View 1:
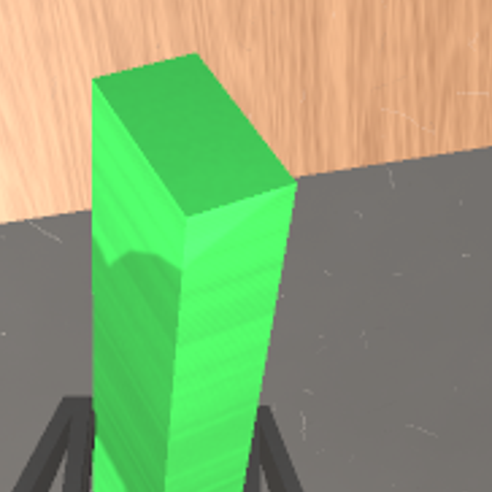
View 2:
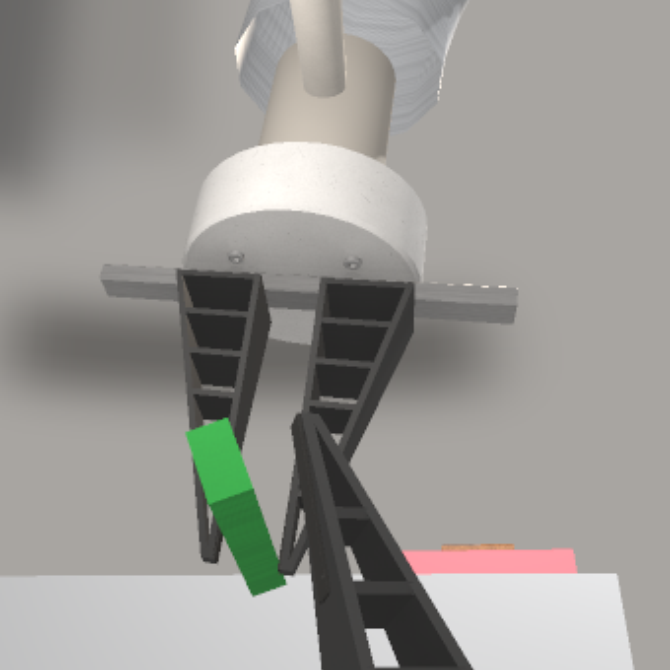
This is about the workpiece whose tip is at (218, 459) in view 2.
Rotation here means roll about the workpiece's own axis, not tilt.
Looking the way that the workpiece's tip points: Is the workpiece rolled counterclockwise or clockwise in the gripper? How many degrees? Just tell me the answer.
29° clockwise
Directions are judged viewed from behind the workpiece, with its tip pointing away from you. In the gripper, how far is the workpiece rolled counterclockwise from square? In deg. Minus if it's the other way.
-29
